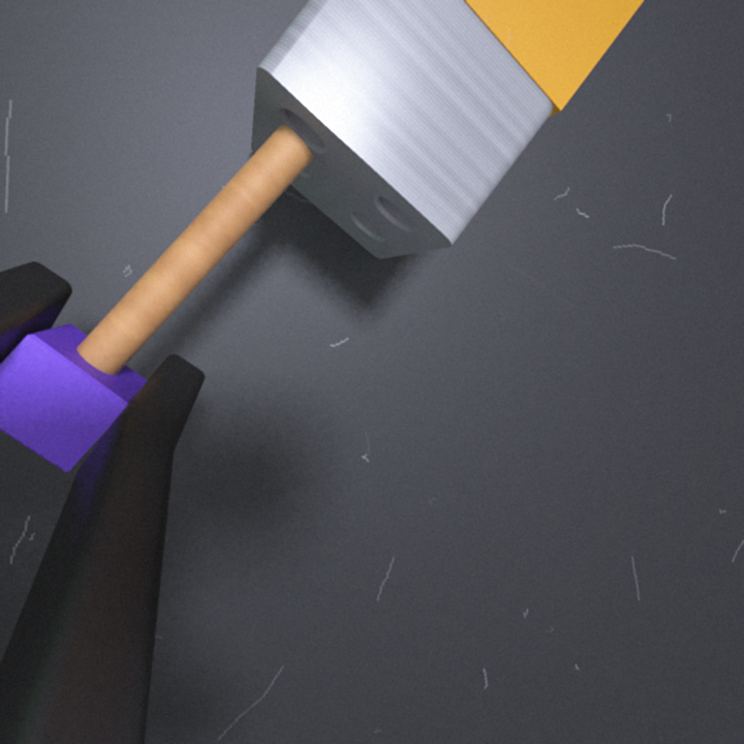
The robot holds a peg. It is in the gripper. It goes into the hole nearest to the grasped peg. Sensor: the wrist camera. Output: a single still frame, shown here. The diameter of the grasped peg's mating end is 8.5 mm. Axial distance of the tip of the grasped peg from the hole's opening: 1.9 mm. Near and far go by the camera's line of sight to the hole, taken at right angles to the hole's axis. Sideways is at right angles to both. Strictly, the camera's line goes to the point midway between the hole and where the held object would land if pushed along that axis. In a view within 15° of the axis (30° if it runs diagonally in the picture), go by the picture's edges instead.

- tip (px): [297, 142]
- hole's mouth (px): [302, 131]
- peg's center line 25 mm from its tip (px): [211, 236]
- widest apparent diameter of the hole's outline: 55 px
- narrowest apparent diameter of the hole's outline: 15 px
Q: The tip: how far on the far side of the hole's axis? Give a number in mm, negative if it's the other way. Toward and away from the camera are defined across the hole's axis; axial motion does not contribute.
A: 1
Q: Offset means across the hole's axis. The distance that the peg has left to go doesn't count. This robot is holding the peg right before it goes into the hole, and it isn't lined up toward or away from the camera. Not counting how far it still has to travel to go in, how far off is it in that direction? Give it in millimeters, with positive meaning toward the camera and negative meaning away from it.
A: -1 mm
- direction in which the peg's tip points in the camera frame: [0.67, -0.74, 0.02]
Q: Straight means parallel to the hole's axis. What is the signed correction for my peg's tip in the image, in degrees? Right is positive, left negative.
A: -4.8°
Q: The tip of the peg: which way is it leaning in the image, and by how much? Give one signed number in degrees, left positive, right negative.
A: -4.8°
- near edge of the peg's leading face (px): [300, 138]
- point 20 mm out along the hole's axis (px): [240, 213]
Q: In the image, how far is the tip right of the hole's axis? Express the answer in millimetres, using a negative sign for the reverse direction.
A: 0
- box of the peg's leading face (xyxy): [280, 124, 313, 159]
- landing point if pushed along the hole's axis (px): [303, 134]
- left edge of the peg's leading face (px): [280, 125]
